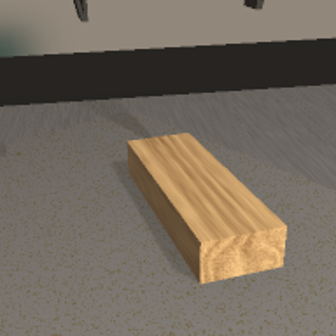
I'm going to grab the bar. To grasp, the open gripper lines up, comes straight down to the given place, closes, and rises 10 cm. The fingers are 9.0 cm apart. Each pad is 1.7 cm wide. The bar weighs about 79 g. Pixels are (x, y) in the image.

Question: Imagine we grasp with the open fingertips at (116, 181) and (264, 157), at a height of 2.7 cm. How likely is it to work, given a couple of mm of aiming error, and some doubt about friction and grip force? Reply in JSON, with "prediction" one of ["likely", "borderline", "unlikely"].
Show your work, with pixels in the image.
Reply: Way in: clear.
Between the pads: nothing. They close 0.4 cm short of it.
Answer: {"prediction": "unlikely"}
